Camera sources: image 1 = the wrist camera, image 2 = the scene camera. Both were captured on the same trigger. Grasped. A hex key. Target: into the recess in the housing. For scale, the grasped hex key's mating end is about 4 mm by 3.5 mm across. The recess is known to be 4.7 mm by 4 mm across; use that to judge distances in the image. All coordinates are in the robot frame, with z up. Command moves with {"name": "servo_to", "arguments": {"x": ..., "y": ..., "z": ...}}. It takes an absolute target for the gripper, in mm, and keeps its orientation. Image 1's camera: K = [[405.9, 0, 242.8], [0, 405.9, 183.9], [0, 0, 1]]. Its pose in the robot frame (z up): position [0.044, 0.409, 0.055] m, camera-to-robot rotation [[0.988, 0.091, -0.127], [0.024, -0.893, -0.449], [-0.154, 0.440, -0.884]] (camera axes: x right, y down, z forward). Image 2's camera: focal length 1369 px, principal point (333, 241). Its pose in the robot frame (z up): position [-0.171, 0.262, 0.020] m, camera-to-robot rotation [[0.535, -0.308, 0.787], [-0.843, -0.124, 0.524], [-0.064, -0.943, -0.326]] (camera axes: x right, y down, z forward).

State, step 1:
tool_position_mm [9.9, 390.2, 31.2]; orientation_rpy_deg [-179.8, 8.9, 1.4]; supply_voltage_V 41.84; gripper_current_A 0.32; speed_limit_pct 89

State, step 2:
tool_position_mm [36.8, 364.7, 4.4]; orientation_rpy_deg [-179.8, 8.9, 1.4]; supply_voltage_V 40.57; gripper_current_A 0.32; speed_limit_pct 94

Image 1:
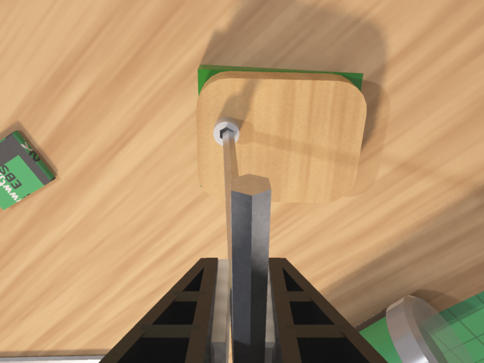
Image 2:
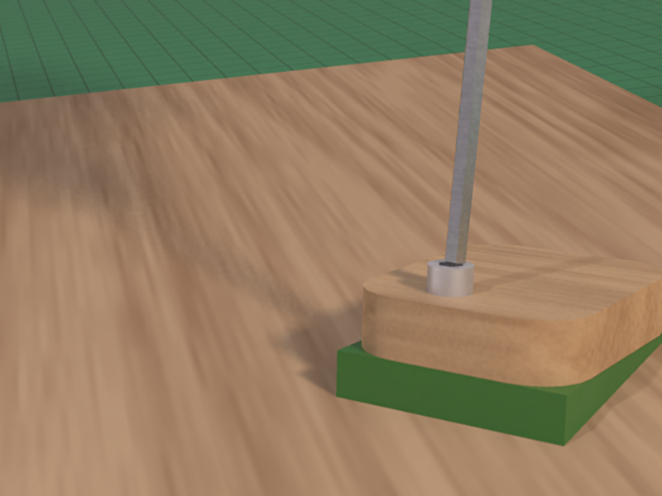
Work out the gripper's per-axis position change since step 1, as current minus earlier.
[26.9, -25.5, -26.8]
